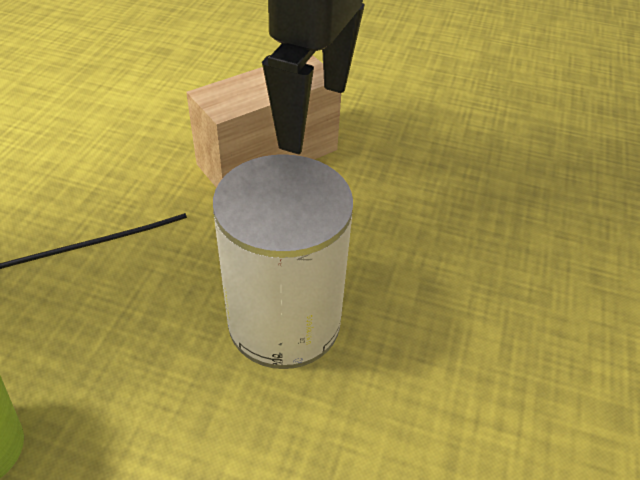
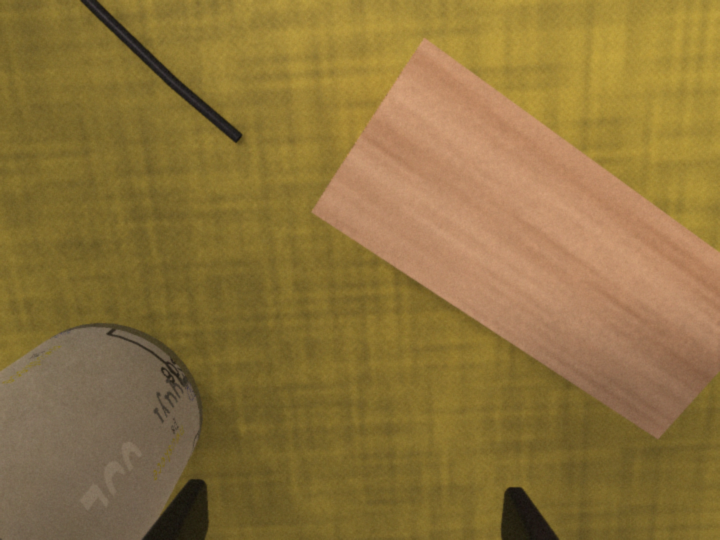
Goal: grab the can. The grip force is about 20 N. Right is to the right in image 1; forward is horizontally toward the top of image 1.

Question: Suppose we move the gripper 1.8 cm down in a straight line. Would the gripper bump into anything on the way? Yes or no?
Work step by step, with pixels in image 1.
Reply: Path of the gripper's tip: [313, 118] to [312, 140]
Height above the table: 8.9 cm to 7.1 cm
Nothing is in the way.
Answer: No
